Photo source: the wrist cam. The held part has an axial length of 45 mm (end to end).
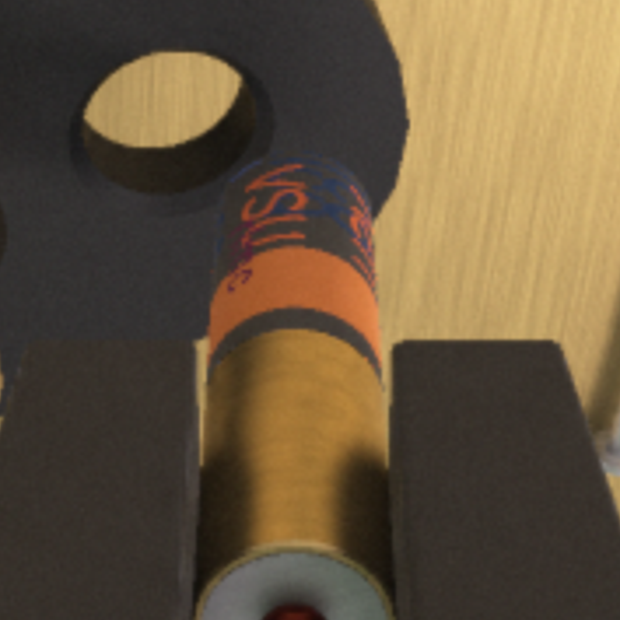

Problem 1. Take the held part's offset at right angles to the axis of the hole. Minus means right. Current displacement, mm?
-6.4 mm

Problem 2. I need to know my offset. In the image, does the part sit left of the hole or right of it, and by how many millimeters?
Right of it, 6.4 mm

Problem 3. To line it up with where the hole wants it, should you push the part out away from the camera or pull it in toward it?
Pull in

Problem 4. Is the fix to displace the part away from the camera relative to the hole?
No

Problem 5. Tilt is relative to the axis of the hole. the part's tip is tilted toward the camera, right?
no

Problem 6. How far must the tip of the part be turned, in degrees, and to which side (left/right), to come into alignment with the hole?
9 degrees, left

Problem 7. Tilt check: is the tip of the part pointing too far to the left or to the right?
right

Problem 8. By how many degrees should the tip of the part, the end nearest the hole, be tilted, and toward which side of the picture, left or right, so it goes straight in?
9° to the left
